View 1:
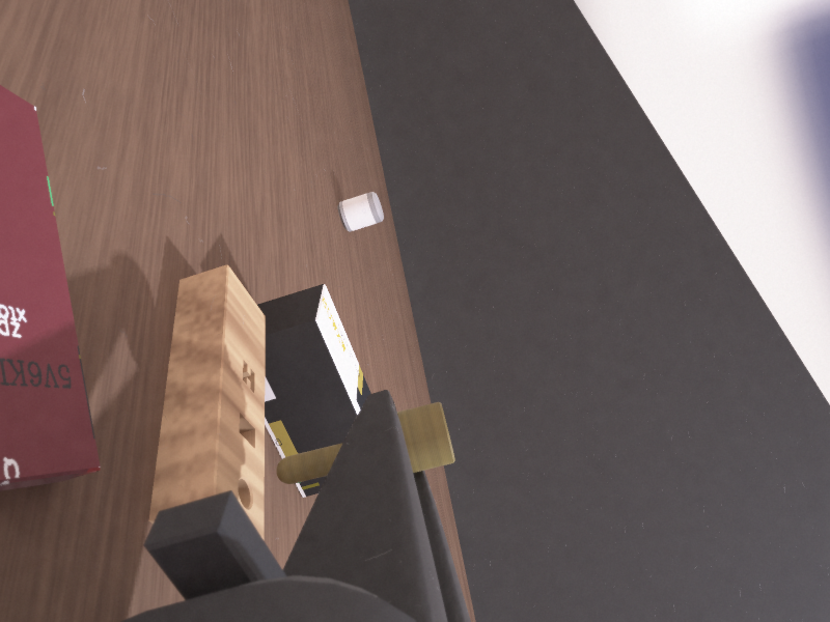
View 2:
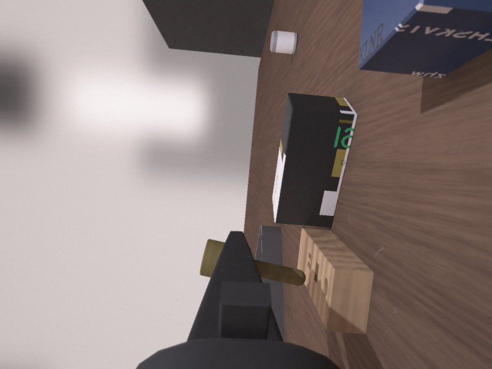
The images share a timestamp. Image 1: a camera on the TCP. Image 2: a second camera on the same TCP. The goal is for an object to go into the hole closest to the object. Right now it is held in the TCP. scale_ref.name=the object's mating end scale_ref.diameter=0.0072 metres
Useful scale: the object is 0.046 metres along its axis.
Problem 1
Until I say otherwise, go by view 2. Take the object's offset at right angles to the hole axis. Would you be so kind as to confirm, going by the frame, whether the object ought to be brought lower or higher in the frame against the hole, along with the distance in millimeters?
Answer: Lower, 2.5 mm
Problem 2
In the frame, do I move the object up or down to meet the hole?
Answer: down
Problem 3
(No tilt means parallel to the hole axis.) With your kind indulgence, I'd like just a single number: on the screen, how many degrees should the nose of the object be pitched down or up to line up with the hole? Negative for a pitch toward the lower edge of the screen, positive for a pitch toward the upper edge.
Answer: +8°
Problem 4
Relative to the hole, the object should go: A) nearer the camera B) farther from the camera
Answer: A
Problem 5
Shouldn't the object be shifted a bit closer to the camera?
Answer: Yes
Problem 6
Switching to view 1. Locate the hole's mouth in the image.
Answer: (245, 492)
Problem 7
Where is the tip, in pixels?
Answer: (277, 473)
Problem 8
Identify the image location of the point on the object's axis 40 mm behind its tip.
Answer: (425, 437)
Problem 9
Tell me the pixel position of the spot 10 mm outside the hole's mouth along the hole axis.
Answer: (281, 482)
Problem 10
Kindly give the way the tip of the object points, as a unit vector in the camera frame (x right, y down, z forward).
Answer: [-0.97, 0.23, -0.01]
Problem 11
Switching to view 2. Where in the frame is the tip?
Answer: (305, 279)
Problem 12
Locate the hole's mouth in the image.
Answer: (325, 286)
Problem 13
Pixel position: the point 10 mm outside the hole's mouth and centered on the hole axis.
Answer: (302, 284)
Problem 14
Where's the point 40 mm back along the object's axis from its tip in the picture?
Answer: (217, 259)
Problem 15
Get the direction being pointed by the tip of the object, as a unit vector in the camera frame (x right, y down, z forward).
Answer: [0.98, 0.22, 0.01]
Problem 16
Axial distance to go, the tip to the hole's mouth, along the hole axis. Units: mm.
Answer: 8.1 mm
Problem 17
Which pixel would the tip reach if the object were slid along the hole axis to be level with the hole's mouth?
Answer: (323, 280)
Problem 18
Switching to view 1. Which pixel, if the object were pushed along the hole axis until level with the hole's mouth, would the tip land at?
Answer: (248, 481)
